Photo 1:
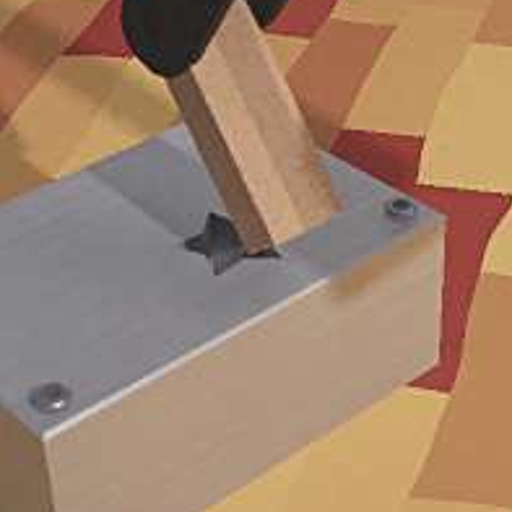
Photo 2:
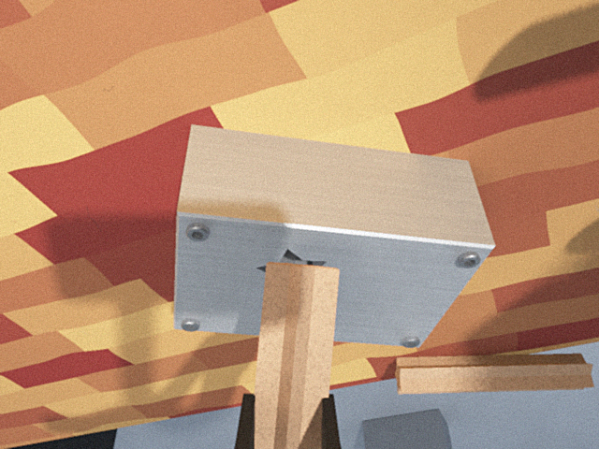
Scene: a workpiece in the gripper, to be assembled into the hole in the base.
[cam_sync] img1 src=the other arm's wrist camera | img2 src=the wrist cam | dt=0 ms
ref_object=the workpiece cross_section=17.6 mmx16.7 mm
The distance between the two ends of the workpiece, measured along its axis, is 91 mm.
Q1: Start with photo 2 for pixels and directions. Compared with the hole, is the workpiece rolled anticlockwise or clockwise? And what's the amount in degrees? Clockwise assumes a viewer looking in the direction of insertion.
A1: clockwise, 7 deg
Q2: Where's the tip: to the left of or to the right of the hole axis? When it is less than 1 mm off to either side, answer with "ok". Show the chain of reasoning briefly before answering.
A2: Tip at (303, 264), hole at (293, 271)
Gap along the axis ≈ 10.0 mm
Pushed straight in, it lands at (302, 233)
Its miss has a component of 10.0 px to the right
Scale that way ≈ 3.73 px/mm
Offset = 10.0 / 3.73 = 2.7 mm
Final answer: right
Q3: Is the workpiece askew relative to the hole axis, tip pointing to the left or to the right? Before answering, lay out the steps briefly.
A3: Tip at (303, 264)
30 mm back along its center line: (292, 389)
If it were straight, that would be at (306, 381)
The difference has a component of 14.8 px to the left
At about 4.45 px/mm, that's 14.8 / 4.45 = 3.3 mm
Its tail end leans asin(3.3 / 30) = 6° that way, so its tip points to the right
Final answer: right
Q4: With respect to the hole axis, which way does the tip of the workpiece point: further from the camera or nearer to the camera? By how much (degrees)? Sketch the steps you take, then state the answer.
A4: If it were straight, the workpiece would be seen about 54° from end-on
It's seen about 91° from end-on
Its tail end leans 91 - 54 = 37° further from the camera, so its tip points nearer to the camera
Final answer: nearer, 37 deg
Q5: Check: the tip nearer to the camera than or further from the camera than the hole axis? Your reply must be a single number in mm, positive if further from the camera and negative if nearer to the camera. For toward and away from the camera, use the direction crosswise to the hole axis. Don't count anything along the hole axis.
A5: -16.9
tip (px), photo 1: (299, 231)
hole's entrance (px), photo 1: (231, 241)
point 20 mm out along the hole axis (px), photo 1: (225, 140)
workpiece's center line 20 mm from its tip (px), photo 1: (245, 117)
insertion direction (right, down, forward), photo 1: [0.05, 0.80, 0.59]
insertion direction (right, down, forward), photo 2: [-0.02, -0.76, 0.65]
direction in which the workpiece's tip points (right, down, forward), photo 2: [0.09, -0.99, 0.07]
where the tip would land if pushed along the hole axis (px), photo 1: (301, 282)
